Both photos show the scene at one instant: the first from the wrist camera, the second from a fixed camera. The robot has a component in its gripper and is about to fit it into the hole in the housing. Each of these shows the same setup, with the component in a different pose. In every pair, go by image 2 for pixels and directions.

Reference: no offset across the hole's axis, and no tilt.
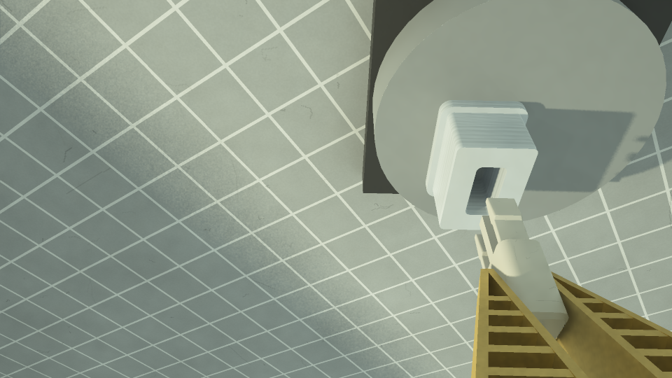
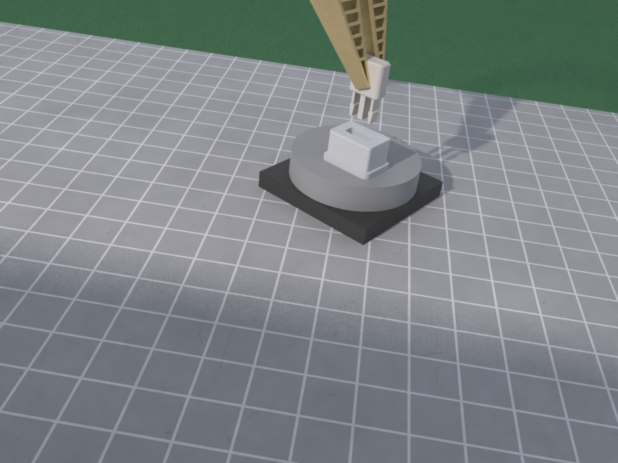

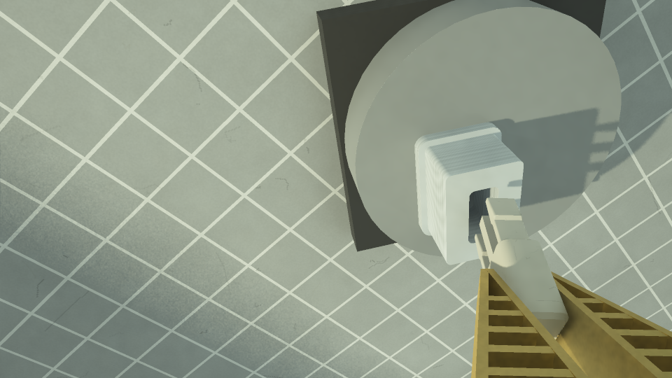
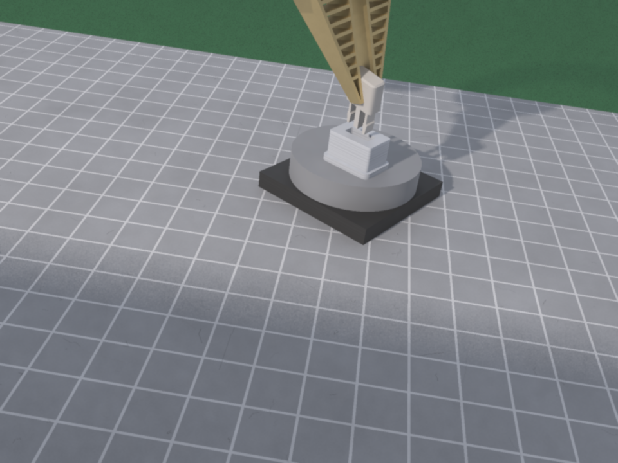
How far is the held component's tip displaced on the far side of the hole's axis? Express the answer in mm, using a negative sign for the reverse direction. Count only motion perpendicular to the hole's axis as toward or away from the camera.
2

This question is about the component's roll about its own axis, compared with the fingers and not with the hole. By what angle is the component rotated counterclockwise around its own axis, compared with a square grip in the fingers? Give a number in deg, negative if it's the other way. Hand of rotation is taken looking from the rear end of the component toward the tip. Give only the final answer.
0.0

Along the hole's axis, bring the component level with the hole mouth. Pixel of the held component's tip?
(358, 132)

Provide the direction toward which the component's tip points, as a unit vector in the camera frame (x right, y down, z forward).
[-0.07, 0.66, 0.75]

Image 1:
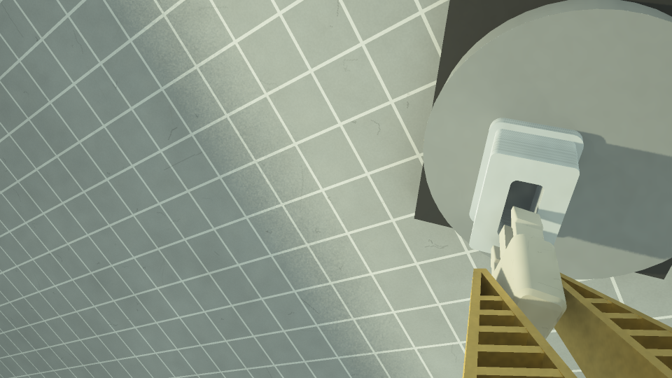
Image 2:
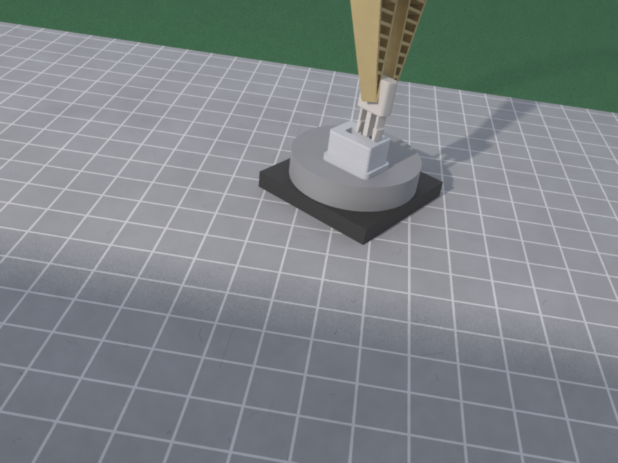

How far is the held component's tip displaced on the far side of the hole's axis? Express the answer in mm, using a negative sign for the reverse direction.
-3

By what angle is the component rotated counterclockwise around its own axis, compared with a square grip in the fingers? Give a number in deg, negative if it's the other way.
-11.5

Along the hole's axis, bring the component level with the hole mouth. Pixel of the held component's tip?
(368, 137)

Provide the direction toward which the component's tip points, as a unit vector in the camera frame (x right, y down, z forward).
[-0.15, 0.86, 0.49]

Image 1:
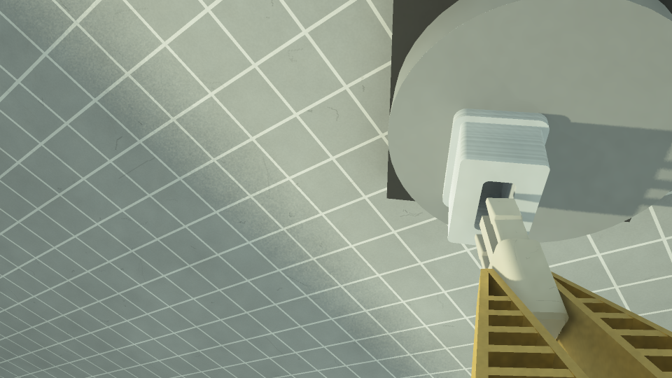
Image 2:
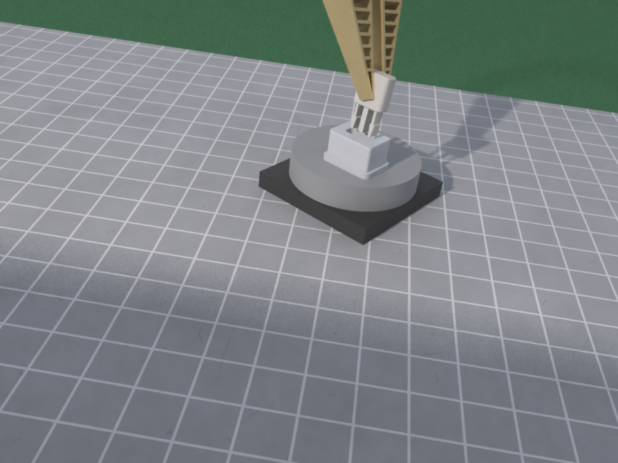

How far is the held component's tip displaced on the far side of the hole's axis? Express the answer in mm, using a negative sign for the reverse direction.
-1

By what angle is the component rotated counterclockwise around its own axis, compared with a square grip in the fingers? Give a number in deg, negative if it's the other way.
0.0

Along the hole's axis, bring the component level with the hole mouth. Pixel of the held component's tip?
(362, 135)

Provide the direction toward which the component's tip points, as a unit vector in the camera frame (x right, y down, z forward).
[-0.22, 0.87, 0.44]

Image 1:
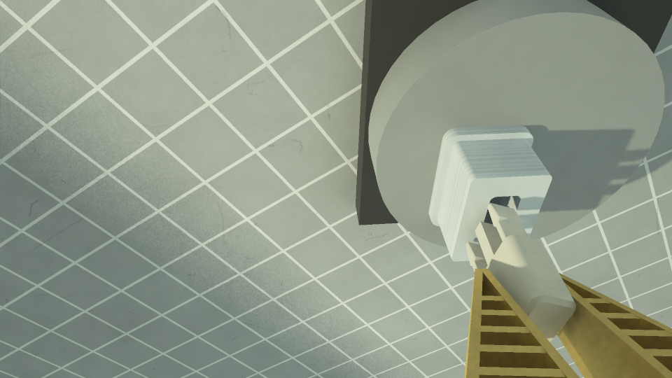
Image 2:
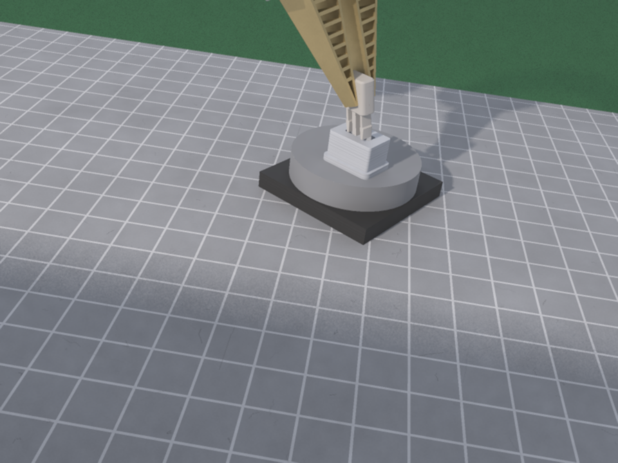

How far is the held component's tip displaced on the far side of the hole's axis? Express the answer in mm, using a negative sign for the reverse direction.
-3

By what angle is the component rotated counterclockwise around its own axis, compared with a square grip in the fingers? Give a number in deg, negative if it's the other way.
-15.3

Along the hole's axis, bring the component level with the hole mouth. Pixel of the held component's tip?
(358, 135)

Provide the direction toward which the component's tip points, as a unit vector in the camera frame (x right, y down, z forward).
[0.06, 0.83, 0.56]
